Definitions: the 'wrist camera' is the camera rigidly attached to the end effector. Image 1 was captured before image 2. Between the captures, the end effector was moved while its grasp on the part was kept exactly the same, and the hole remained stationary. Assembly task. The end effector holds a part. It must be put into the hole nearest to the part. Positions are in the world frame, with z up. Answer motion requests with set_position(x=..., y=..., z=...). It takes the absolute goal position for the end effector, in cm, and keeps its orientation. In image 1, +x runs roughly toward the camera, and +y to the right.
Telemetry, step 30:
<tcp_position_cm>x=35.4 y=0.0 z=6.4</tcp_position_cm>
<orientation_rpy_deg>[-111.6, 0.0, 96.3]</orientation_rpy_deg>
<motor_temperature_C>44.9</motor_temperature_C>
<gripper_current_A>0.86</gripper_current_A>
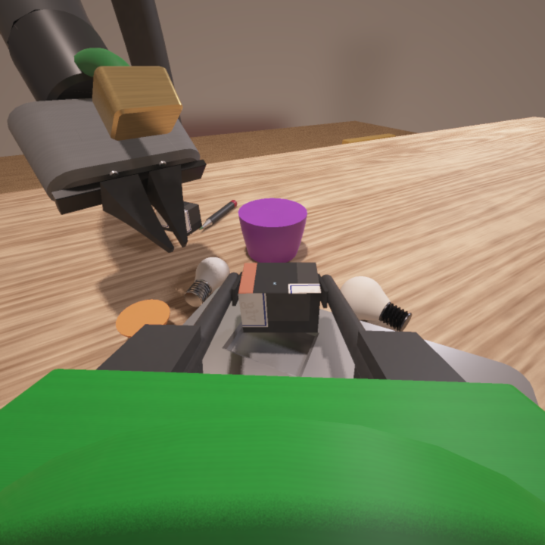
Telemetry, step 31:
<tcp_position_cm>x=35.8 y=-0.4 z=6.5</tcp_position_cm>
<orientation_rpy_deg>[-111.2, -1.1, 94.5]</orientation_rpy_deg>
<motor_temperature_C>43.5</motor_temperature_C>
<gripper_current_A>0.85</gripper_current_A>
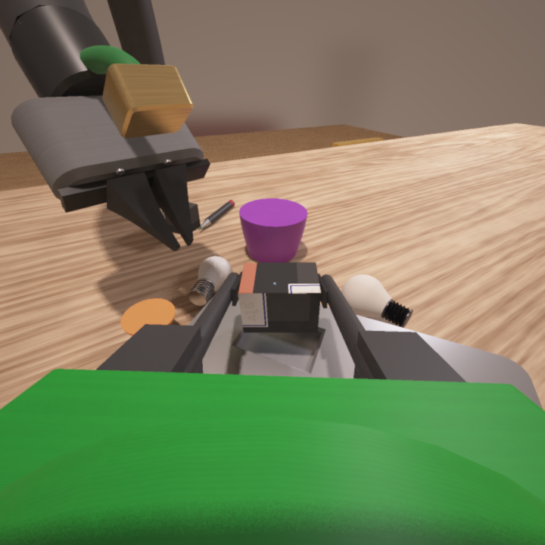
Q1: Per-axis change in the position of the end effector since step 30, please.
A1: x=0.4 y=-0.4 z=0.1
